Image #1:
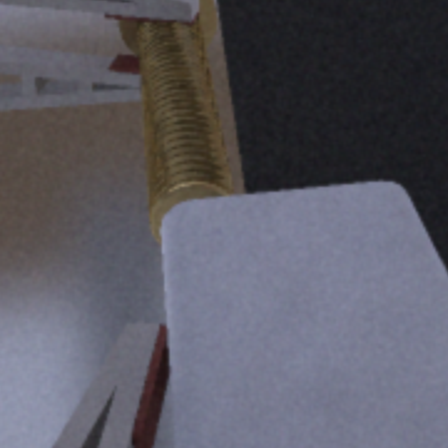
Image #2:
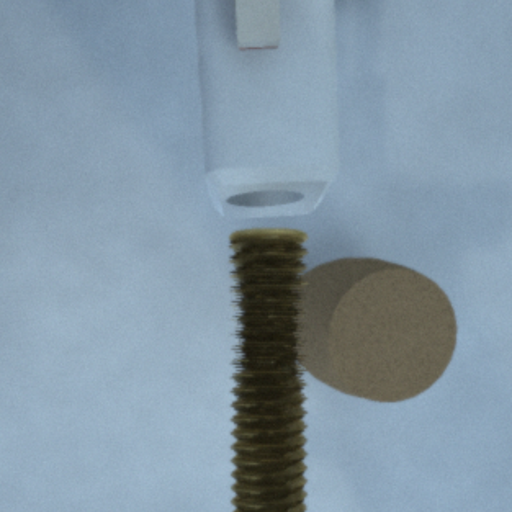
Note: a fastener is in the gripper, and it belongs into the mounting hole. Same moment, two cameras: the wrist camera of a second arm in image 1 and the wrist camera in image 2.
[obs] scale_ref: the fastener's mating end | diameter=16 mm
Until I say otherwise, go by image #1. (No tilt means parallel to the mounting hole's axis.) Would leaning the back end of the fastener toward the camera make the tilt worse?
Yes
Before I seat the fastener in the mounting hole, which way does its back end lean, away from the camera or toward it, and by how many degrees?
Toward the camera, by 3 degrees.
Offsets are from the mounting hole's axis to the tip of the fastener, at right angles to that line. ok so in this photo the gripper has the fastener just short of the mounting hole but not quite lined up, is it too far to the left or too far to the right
too far to the left
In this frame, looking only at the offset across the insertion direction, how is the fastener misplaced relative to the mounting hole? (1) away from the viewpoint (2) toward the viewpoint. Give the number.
2
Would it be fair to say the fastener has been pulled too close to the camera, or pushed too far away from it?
pulled
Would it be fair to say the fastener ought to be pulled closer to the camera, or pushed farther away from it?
pushed
